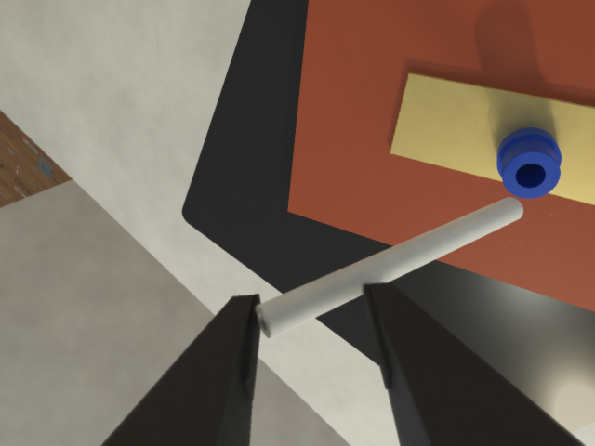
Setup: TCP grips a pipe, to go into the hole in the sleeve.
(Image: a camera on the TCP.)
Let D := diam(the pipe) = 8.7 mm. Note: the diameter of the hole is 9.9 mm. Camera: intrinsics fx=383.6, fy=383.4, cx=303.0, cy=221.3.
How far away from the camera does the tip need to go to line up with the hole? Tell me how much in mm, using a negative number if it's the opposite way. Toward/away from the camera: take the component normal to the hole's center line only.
-5
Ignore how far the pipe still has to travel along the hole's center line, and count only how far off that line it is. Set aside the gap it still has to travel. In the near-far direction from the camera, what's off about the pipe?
It's too far from the camera.
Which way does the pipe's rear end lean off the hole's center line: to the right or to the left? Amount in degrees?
Left, 33°
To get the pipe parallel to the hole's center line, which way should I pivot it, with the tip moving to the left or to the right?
Left
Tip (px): (511, 208)
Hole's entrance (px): (530, 175)
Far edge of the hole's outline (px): (531, 187)
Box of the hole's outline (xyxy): [515, 163, 545, 187]
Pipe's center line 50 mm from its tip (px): (410, 254)
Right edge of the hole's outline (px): (545, 173)
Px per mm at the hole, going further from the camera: 2.5
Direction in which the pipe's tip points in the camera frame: [0.85, -0.29, 0.44]
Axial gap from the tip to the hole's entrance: 16 mm
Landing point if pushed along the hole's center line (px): (510, 191)
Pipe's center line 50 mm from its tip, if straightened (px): (515, 289)
